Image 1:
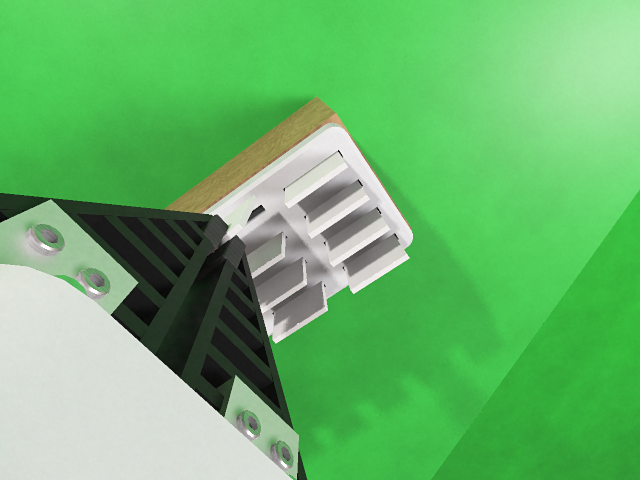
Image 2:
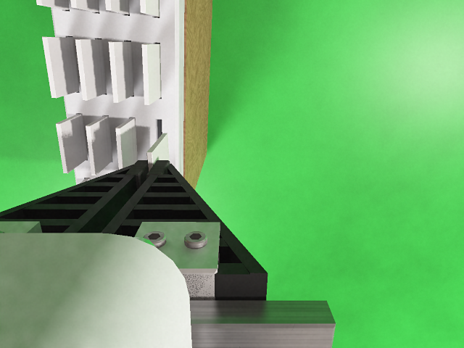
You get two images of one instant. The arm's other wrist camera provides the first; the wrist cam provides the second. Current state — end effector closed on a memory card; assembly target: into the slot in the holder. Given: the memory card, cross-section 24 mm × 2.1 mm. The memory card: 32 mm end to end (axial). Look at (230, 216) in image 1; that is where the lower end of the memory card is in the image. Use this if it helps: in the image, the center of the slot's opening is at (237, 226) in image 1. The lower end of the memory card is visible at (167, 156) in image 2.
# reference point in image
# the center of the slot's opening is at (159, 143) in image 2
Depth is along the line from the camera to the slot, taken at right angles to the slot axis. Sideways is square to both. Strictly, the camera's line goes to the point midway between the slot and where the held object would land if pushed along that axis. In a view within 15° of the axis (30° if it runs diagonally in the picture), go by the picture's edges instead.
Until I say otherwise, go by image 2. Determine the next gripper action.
Swing the memory card's back end 3° to the left and 2° toward the bottom of the picture, pivoting on its leading end. Roll it 3° clockwise, as seen from its back end. Move the memory card 6.1 mm to the left and 3.7 mm toward the top of the picture. Then push it straight in.
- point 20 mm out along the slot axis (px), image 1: (231, 246)
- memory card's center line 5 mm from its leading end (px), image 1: (227, 221)
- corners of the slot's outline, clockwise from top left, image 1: (209, 241), (261, 204), (266, 211), (214, 247)
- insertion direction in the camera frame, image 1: [-0.07, -0.36, 0.93]
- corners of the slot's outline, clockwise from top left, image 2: (155, 118), (161, 119), (162, 166), (156, 165)
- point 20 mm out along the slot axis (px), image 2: (148, 156)
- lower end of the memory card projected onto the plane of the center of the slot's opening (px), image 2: (171, 150)
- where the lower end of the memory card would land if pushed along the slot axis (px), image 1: (233, 208)
